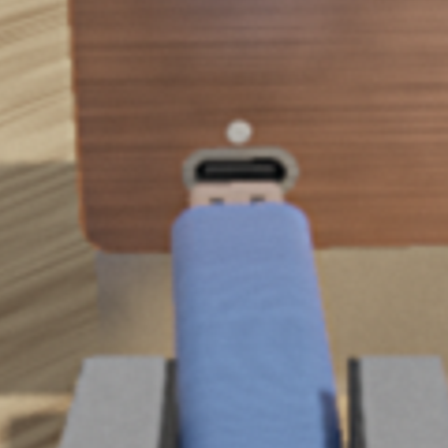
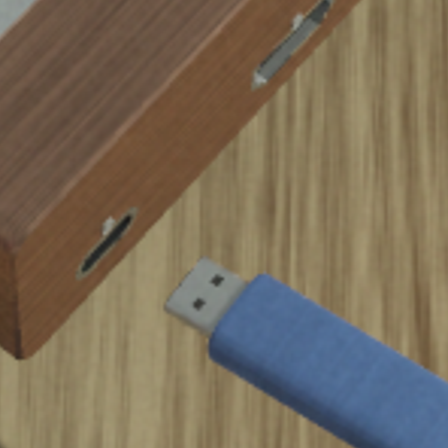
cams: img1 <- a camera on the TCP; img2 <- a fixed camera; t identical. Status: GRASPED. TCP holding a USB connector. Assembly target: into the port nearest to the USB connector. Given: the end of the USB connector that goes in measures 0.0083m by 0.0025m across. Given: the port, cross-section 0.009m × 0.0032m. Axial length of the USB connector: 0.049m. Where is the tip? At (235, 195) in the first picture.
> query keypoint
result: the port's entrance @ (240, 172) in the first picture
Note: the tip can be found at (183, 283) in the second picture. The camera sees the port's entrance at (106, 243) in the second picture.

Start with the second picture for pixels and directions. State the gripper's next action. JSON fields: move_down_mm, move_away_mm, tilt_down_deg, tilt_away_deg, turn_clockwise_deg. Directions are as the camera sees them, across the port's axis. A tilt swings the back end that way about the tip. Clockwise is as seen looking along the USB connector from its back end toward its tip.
{"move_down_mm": 1.6, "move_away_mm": 4.1, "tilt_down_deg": 5, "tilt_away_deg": 1, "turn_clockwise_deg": -1}

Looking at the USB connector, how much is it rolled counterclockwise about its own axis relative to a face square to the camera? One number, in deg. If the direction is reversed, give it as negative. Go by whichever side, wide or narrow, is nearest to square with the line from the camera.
-25

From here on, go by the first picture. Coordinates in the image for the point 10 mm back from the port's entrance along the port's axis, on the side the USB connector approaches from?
(238, 230)

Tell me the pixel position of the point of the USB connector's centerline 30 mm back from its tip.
(255, 389)

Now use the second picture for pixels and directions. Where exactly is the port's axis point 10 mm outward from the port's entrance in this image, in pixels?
(174, 292)

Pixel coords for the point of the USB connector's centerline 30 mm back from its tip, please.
(406, 418)

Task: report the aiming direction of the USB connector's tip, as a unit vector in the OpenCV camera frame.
[-0.82, -0.51, 0.25]

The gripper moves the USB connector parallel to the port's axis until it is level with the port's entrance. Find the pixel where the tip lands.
(105, 225)

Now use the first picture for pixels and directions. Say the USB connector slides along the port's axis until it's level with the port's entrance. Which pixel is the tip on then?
(238, 131)
